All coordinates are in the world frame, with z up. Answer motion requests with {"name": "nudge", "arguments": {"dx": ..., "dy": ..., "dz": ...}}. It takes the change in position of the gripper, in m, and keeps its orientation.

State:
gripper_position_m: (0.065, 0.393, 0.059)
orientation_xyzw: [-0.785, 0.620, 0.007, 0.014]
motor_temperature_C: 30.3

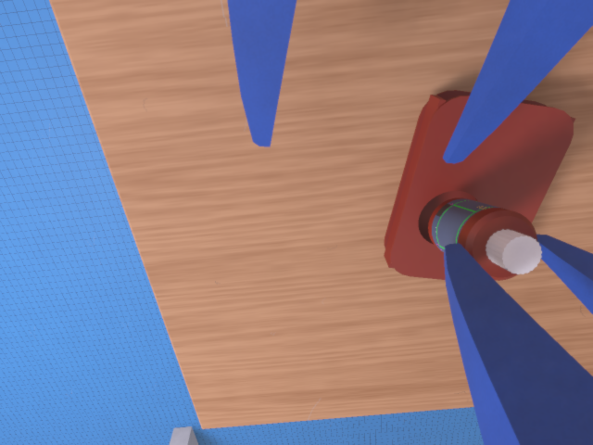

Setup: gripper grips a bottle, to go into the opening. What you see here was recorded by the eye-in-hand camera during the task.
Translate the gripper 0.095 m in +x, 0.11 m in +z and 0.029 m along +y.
{"name": "nudge", "arguments": {"dx": 0.095, "dy": 0.029, "dz": 0.110}}
